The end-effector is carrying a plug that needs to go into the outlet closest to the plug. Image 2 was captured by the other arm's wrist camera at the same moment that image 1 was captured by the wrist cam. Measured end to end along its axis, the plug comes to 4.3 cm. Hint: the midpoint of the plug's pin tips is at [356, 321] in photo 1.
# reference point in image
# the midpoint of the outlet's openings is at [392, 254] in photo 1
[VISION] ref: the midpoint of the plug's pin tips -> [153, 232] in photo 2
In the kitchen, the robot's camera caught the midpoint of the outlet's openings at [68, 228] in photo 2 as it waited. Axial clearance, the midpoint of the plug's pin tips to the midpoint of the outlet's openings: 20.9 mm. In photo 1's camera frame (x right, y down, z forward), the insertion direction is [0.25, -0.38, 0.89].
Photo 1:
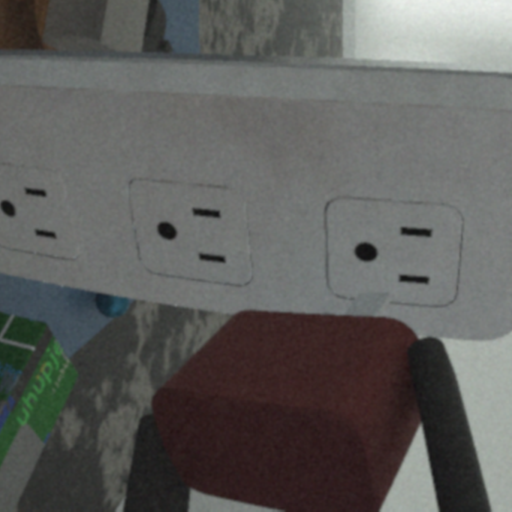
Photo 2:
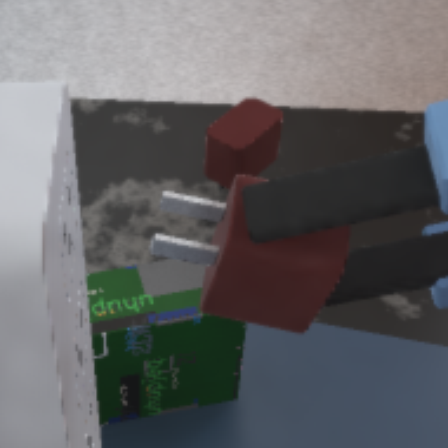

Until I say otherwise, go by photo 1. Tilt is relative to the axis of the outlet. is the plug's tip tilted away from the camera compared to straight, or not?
yes

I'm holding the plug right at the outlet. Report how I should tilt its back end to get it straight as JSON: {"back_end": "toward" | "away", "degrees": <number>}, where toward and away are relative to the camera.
{"back_end": "away", "degrees": 5}

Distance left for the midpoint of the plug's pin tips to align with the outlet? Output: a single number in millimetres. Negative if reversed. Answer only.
-3.7

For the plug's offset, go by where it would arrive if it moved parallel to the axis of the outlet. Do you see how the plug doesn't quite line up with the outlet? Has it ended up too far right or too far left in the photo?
It's ended up too far left.

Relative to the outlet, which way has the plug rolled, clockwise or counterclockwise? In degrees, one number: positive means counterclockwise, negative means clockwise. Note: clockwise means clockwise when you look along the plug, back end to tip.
11

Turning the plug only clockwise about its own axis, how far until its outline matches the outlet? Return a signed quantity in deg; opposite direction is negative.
11

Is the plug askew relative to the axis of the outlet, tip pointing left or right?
right

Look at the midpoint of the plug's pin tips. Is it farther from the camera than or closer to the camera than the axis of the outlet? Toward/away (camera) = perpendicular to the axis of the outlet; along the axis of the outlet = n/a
farther

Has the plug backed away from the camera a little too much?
Yes

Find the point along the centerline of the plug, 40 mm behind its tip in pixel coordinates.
[267, 448]

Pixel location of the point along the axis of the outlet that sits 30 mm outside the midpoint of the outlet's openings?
[370, 342]

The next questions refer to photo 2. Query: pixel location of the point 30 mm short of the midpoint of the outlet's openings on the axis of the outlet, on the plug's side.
[191, 229]

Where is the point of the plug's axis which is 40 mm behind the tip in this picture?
[313, 265]

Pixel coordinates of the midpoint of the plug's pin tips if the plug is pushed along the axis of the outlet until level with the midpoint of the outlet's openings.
[70, 231]

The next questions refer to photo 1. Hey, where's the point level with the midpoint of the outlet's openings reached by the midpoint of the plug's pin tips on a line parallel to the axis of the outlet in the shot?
[372, 263]

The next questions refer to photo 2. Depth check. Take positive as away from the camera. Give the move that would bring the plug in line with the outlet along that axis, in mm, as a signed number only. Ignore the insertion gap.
-5.2

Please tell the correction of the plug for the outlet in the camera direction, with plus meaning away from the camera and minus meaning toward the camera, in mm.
-5.2 mm
